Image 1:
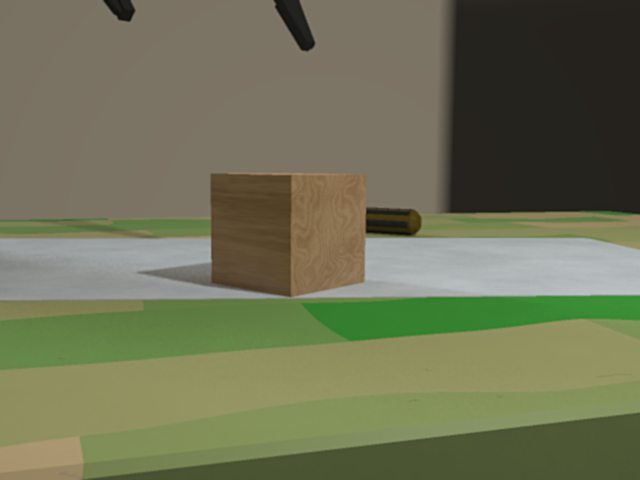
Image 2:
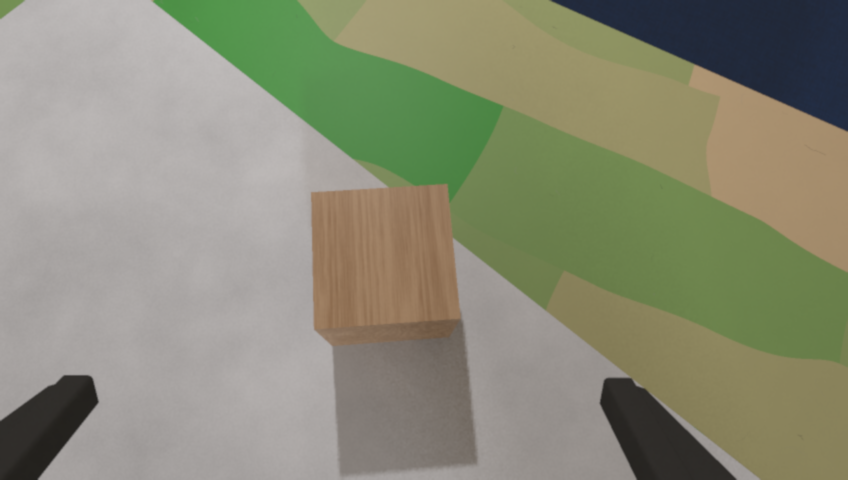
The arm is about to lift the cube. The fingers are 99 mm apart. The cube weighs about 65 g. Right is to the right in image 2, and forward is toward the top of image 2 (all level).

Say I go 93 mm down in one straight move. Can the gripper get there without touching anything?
Yes
